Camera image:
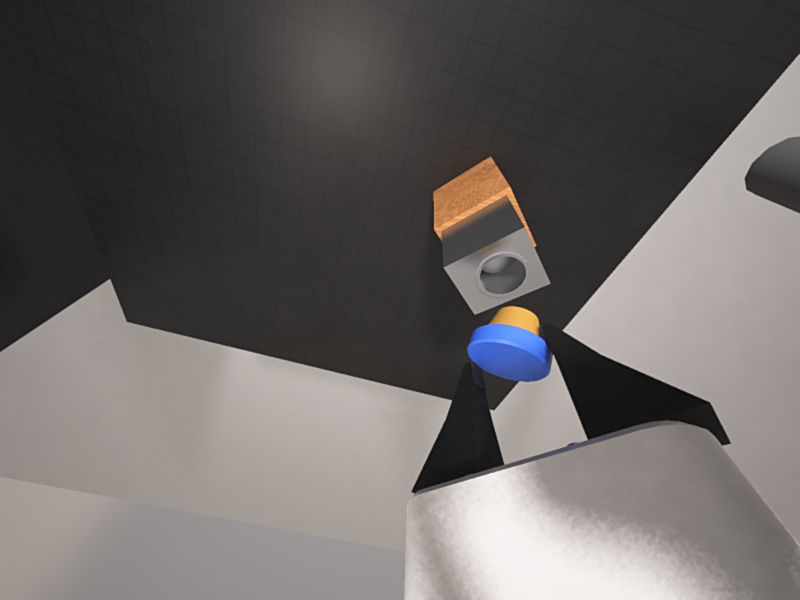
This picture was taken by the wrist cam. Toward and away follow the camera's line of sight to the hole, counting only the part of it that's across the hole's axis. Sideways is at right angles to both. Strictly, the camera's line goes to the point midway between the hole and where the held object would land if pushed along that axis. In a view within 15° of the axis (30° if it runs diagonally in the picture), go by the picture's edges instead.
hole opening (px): (502, 276)
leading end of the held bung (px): (517, 318)
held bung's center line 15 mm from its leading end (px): (510, 343)
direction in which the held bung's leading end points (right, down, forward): [0.39, -0.78, 0.49]
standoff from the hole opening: 40.5 mm
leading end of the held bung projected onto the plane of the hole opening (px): (502, 276)
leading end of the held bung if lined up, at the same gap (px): (516, 319)
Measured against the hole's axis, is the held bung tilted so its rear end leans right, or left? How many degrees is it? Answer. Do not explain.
left, 25.1 deg
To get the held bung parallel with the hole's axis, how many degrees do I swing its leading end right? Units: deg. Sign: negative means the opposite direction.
-25.1
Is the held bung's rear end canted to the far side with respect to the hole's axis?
yes
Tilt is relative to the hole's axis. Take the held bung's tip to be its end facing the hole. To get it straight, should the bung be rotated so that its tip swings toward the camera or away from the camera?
Away from the camera
